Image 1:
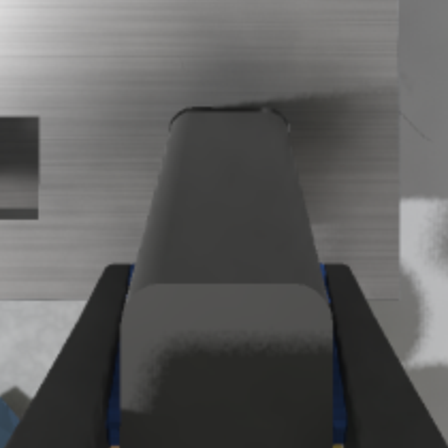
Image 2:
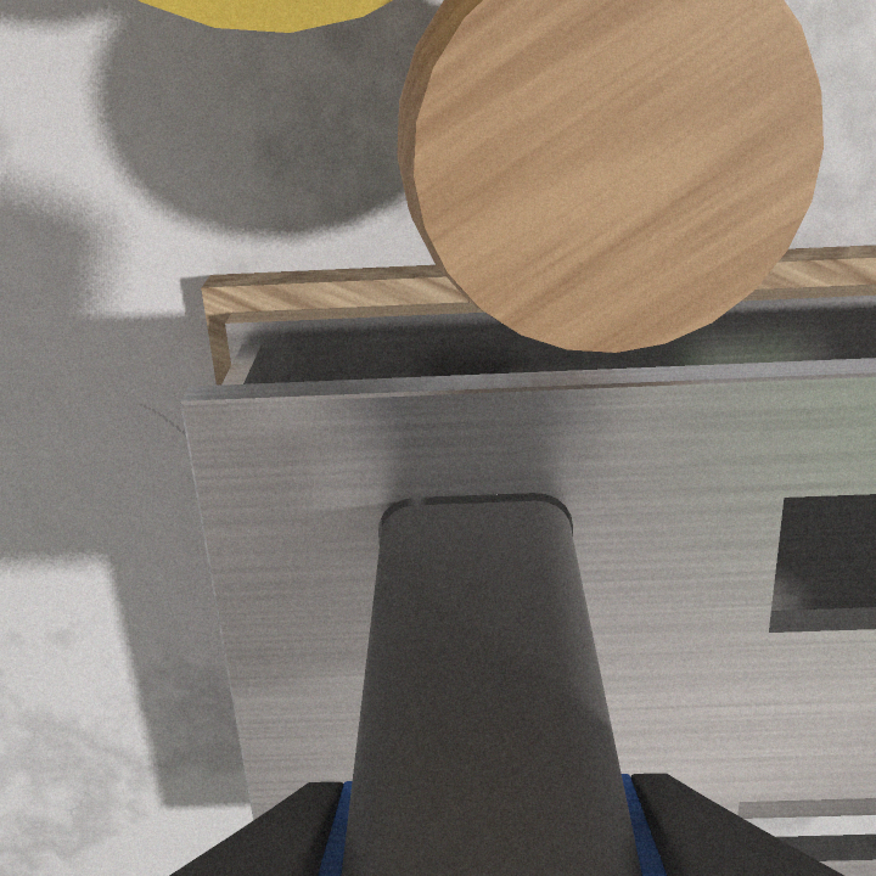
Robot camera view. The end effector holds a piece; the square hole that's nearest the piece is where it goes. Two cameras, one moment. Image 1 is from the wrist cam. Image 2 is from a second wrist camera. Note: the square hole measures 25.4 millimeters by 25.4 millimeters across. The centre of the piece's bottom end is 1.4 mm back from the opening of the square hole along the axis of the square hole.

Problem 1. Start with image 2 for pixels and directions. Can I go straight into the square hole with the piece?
Yes. It's lined up and straight, so slide it straight in.
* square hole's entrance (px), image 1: (229, 168)
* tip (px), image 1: (228, 171)
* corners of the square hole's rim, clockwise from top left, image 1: (168, 107), (289, 107), (289, 230), (167, 230)
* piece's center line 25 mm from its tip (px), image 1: (228, 236)
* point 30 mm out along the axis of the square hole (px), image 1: (228, 248)
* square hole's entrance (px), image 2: (477, 578)
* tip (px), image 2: (477, 583)
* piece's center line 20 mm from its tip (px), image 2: (481, 682)
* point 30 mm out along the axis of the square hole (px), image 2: (483, 735)
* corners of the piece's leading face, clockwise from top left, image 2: (378, 506), (571, 499), (570, 655), (391, 661)
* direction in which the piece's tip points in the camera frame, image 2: [0.01, -0.44, 0.90]
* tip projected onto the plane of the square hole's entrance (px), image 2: (477, 577)
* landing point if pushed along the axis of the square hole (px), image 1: (228, 168)
